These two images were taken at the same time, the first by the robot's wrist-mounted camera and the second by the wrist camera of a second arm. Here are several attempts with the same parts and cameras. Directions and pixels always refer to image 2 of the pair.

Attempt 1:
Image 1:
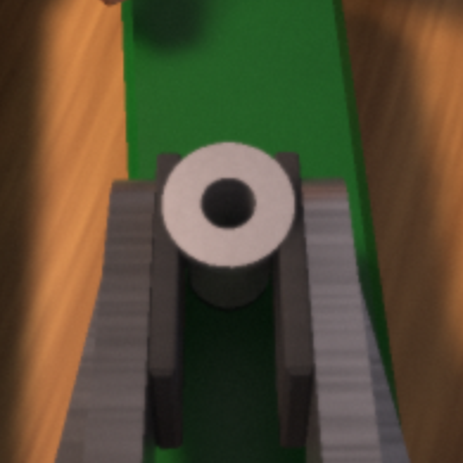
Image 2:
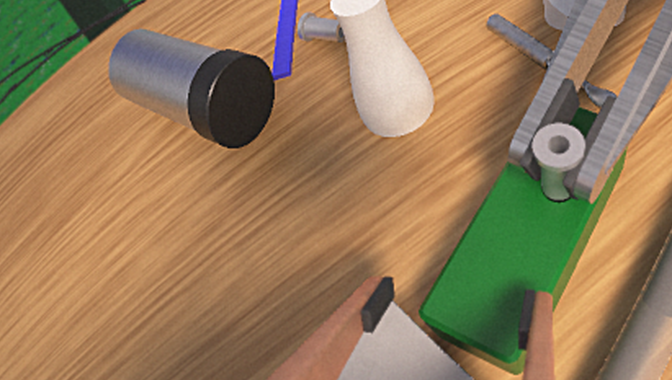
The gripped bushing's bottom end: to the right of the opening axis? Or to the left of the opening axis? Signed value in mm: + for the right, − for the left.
0
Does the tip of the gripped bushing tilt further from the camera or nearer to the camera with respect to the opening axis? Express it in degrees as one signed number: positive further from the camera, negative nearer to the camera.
0
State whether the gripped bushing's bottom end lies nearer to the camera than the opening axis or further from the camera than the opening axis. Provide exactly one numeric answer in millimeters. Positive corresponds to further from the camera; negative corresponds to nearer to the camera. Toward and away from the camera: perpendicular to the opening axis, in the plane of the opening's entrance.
0
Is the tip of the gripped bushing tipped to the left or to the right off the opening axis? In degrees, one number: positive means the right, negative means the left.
0
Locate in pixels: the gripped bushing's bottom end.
(558,184)
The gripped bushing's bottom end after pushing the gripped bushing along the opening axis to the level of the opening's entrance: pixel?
(558,187)
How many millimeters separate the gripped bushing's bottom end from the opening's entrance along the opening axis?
1 mm

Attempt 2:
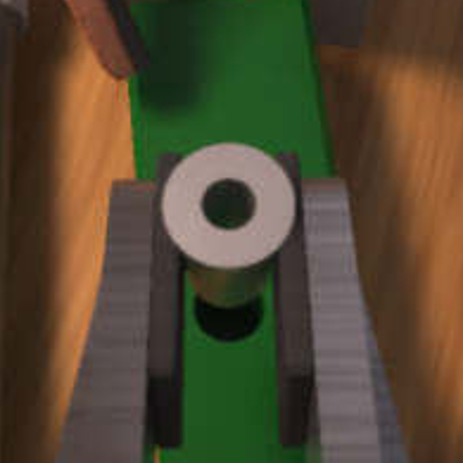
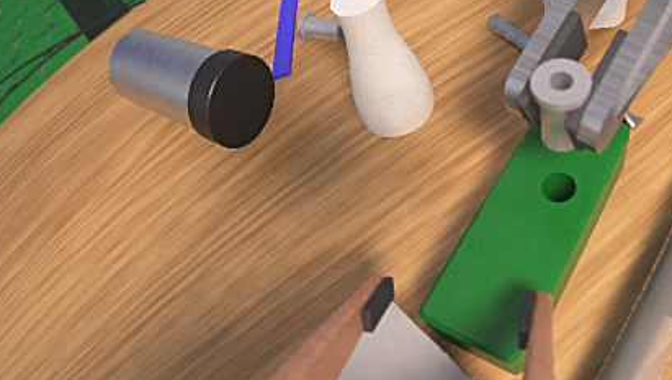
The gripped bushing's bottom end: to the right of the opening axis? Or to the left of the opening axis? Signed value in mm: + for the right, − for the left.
1
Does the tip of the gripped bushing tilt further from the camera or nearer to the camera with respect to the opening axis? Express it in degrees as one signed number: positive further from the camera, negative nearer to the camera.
0
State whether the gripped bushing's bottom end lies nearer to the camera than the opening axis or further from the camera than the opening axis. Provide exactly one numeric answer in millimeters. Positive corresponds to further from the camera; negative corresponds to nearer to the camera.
1
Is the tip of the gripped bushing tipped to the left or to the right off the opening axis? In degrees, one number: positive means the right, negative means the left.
1
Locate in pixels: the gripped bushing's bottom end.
(561,135)
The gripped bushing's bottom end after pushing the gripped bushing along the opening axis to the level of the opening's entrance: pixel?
(561,183)
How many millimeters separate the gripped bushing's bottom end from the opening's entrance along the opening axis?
22 mm

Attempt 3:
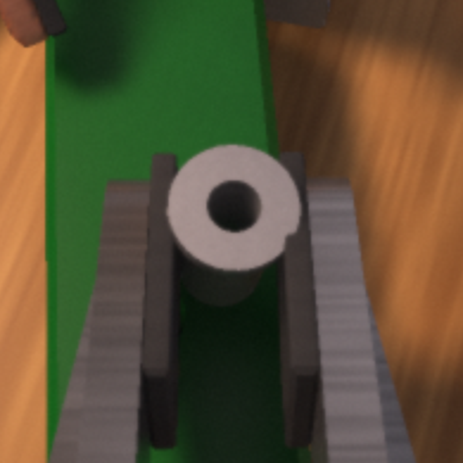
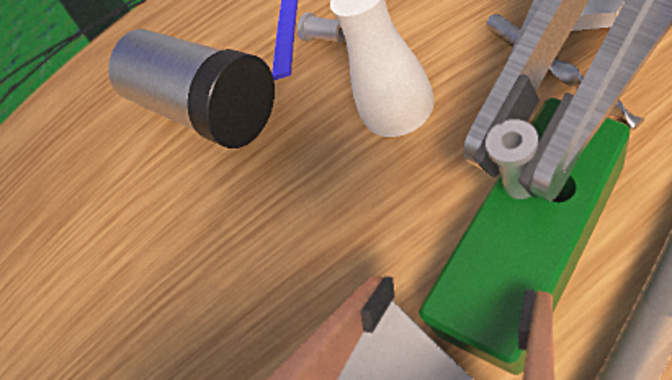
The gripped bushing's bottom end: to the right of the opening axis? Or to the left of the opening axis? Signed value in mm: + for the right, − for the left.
-10
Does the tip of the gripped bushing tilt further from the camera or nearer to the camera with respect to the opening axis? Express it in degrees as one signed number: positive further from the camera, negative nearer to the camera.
-3
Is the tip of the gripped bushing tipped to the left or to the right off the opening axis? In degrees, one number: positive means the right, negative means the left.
3
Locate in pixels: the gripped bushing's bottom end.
(521,184)
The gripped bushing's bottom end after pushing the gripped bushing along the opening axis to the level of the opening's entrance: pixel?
(521,188)
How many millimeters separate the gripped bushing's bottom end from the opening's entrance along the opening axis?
2 mm

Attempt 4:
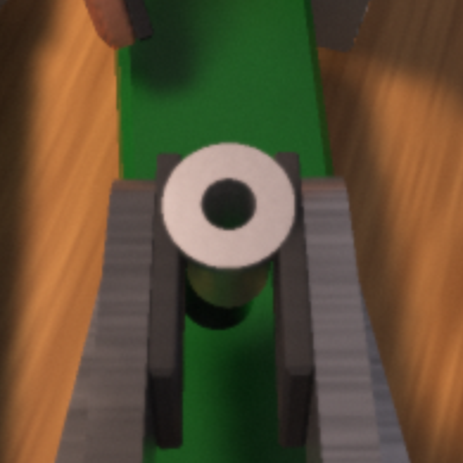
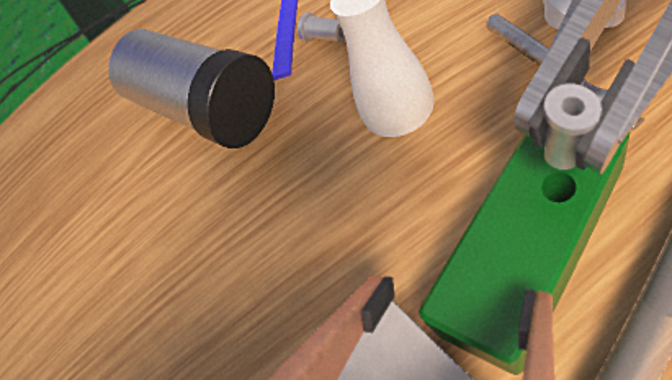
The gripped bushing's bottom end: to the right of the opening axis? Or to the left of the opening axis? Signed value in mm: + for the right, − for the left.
1
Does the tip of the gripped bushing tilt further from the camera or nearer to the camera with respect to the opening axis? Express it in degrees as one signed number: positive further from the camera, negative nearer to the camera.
1
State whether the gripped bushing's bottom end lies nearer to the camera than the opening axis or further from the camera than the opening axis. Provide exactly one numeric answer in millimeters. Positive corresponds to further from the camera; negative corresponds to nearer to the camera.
1
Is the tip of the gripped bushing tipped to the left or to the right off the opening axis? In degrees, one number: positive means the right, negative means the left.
-6
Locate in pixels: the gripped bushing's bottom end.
(562,153)
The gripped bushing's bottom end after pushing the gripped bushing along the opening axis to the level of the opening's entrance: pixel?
(562,182)
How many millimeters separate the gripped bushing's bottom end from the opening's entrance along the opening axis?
14 mm

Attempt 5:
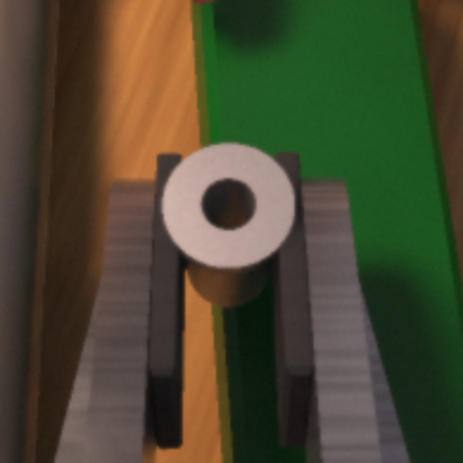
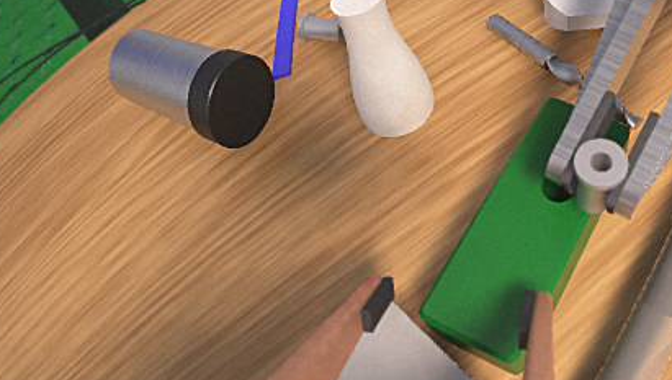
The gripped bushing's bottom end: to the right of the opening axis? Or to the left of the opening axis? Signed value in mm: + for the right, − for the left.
9
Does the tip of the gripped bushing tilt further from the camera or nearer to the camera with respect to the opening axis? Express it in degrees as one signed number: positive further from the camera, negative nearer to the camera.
3
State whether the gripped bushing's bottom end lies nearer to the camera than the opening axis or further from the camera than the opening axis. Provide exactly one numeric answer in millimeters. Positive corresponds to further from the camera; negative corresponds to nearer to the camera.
-4
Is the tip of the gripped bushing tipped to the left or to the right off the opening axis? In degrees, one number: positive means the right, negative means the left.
-2
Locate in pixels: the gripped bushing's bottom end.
(593,197)
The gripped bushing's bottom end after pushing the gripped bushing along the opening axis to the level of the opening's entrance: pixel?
(592,202)
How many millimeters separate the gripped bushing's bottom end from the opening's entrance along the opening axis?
3 mm

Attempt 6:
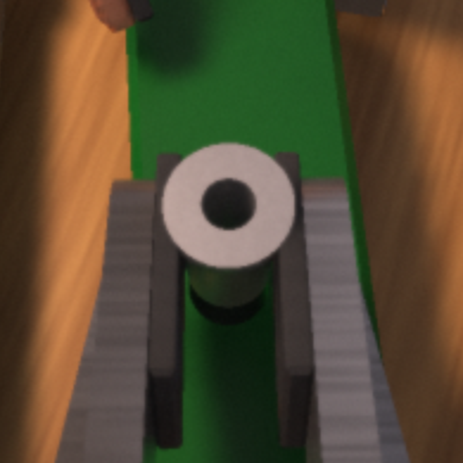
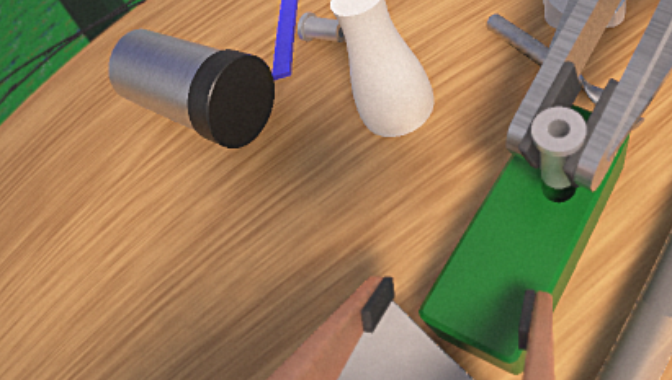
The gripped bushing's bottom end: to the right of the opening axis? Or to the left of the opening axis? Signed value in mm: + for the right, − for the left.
0
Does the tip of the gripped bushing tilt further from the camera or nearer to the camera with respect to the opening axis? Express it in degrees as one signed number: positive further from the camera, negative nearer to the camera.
0
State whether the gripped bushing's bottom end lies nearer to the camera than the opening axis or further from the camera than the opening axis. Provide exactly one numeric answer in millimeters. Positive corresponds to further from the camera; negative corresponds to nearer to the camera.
0
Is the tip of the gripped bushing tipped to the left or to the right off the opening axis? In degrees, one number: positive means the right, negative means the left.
0
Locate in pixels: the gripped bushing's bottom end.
(558,172)
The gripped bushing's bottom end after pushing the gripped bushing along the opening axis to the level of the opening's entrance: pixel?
(558,187)
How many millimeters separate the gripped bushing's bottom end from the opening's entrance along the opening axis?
7 mm
